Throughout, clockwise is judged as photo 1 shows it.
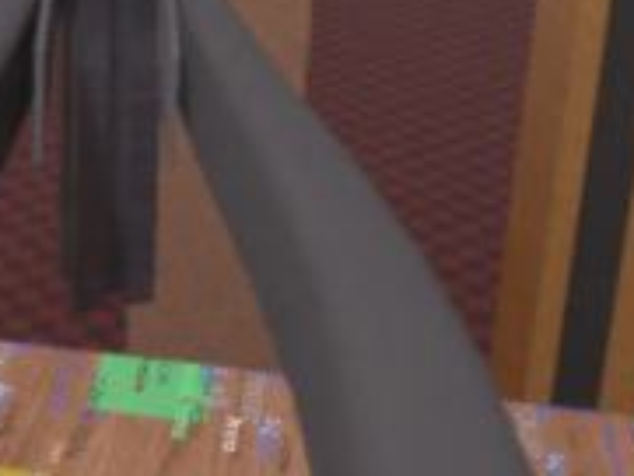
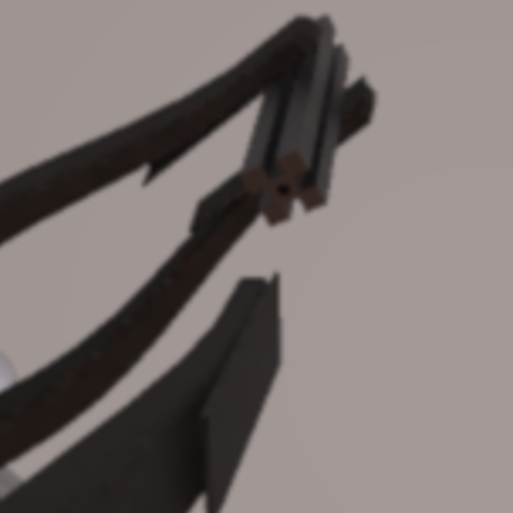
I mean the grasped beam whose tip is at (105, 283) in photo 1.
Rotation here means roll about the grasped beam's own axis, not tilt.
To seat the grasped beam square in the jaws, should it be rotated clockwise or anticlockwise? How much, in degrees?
15° clockwise
